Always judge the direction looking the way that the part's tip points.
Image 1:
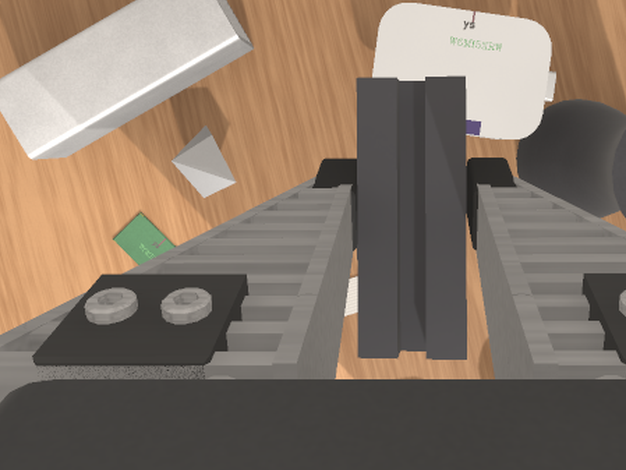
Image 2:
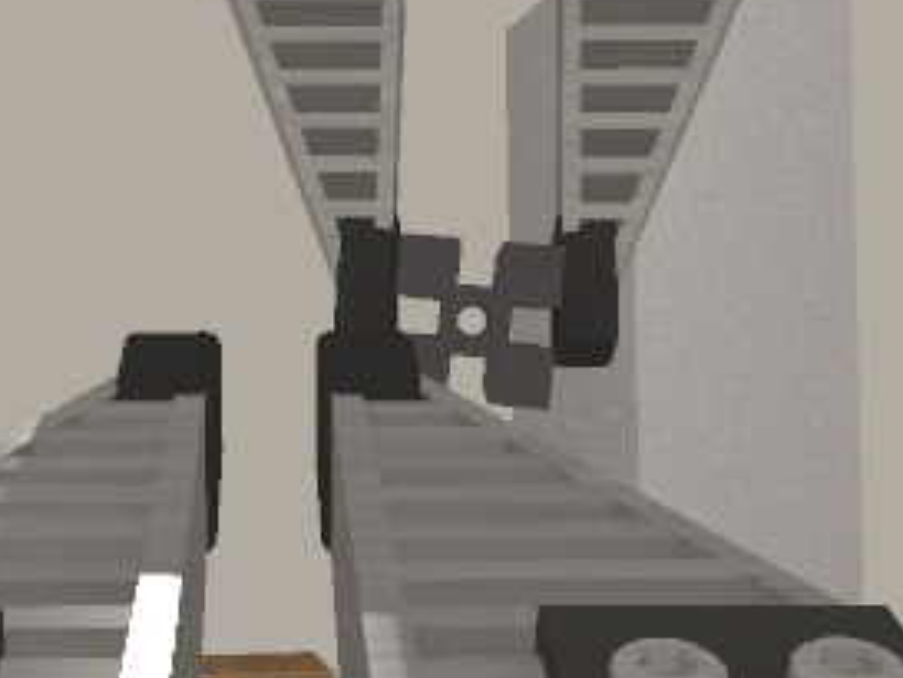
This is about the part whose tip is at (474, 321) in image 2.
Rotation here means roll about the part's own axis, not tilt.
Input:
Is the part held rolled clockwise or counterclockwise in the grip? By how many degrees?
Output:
Counterclockwise, 4°
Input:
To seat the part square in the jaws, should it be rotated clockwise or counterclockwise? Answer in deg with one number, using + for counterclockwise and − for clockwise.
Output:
-4
